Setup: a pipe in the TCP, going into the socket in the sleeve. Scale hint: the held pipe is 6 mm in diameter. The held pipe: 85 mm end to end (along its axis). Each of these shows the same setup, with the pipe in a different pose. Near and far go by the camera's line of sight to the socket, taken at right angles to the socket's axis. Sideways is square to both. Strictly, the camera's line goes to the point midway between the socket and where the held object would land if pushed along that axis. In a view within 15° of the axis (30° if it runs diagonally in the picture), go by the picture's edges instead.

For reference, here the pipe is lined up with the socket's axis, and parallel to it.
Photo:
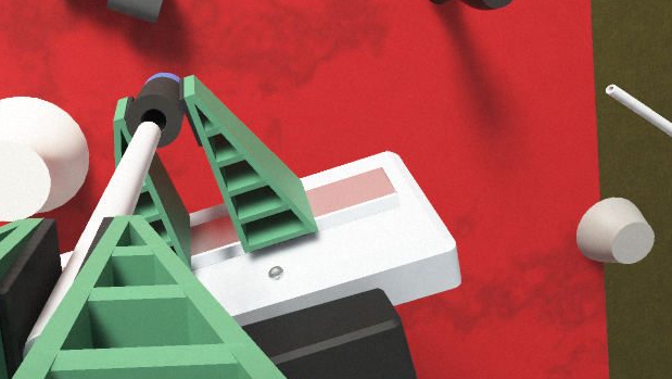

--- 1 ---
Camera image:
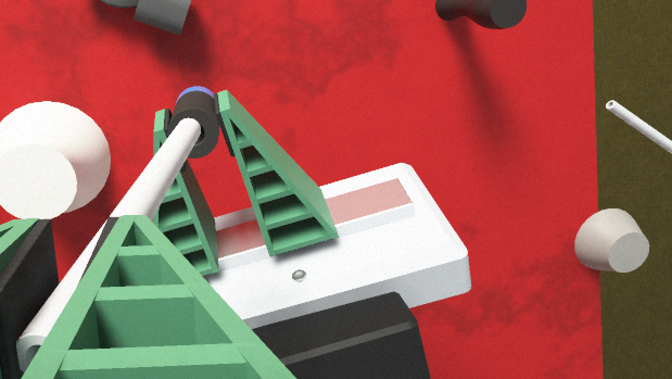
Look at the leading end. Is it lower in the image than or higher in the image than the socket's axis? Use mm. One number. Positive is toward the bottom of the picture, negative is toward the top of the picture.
-8
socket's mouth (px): (193, 134)
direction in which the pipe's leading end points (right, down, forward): [0.10, -0.29, 0.95]

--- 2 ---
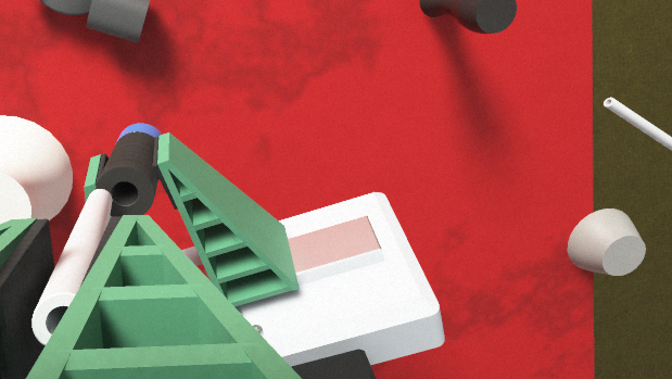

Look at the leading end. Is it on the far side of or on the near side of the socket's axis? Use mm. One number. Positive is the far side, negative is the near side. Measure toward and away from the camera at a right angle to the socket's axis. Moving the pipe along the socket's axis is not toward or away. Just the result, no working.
3
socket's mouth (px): (124, 193)
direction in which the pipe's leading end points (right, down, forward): [-0.20, -0.03, 0.98]

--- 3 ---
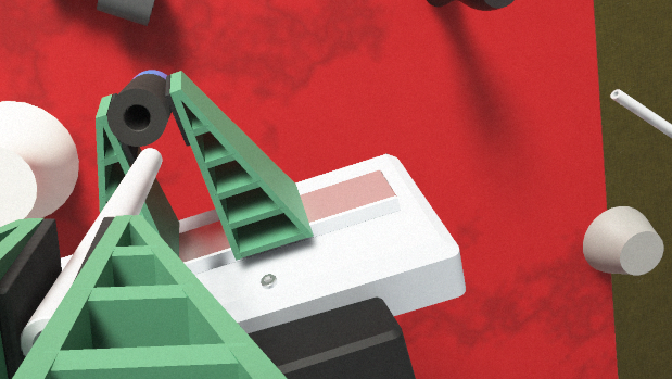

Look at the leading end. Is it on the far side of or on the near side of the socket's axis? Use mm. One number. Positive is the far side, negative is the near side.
7
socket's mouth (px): (137, 118)
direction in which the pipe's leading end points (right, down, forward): [-0.03, -0.18, 0.98]

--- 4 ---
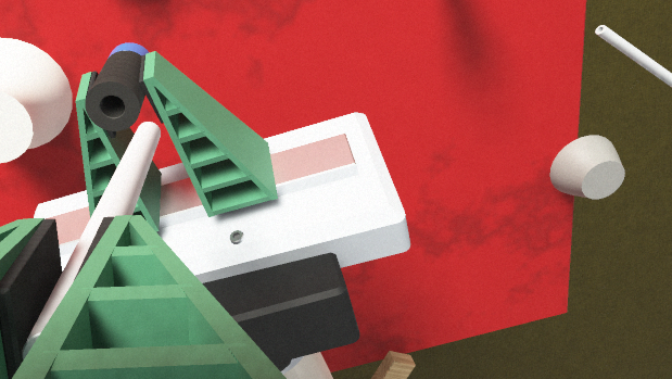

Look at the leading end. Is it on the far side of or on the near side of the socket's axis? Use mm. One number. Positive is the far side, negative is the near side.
-5
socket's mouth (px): (112, 107)
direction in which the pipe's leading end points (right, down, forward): [-0.03, -0.28, 0.96]

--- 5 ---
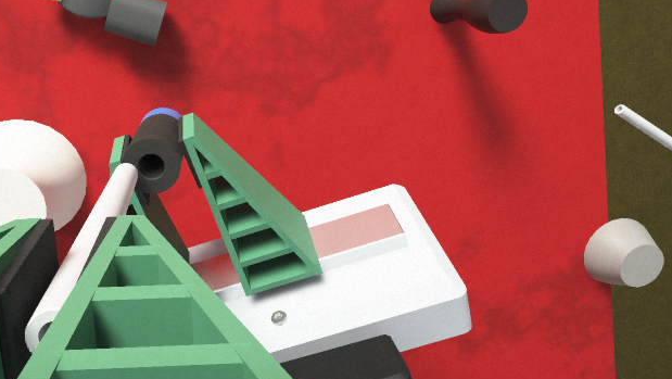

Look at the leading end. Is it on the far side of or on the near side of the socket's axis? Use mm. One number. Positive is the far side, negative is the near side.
3
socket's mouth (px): (151, 166)
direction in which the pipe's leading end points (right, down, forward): [-0.11, -0.13, 0.99]

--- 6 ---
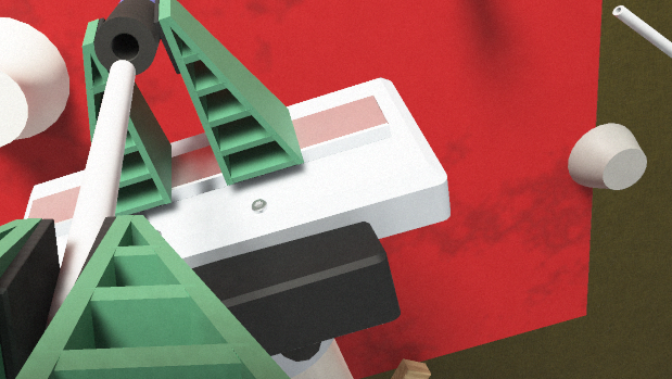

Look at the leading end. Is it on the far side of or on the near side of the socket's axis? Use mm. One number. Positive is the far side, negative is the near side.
4
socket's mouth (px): (125, 47)
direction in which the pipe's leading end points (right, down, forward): [-0.10, -0.49, 0.87]

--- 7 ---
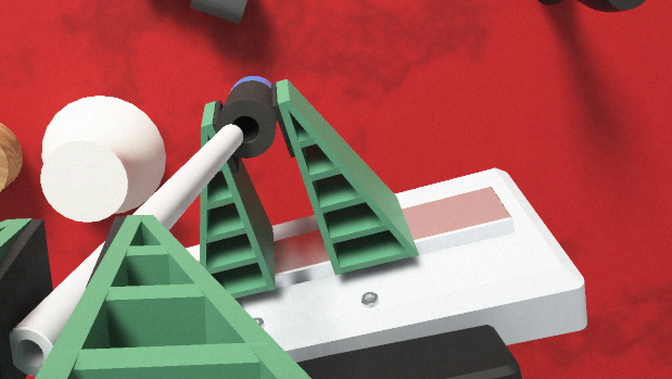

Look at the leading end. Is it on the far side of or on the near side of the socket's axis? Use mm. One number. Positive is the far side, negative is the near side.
2
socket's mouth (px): (245, 129)
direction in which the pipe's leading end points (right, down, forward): [0.24, -0.27, 0.93]
